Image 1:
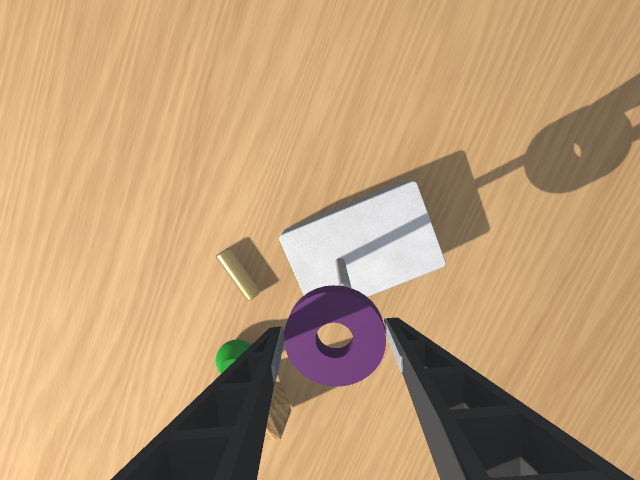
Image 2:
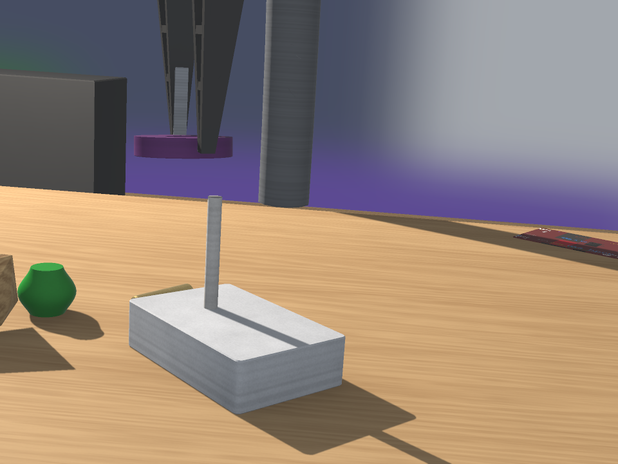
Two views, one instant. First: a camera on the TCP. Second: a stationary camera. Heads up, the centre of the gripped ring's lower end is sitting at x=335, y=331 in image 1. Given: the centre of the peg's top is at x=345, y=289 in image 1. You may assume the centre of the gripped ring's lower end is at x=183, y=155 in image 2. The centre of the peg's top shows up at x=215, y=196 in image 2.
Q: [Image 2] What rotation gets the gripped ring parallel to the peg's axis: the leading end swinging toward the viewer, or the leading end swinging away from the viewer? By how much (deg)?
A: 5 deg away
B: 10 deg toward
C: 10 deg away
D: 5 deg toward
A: A
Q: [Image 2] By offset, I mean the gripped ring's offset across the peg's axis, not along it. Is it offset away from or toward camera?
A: Away
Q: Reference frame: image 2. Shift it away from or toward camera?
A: Toward
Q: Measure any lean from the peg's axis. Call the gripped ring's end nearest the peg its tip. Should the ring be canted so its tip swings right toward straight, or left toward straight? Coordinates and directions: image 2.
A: Left
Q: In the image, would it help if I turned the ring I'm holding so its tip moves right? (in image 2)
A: No
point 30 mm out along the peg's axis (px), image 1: x=350, y=315
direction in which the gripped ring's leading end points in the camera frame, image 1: [0.08, -0.20, 0.98]
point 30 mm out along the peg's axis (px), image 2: x=218, y=124
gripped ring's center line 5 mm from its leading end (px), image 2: x=183, y=143
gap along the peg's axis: 16.2 mm
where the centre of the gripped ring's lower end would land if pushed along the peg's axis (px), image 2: x=182, y=194
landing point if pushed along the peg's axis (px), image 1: x=334, y=316
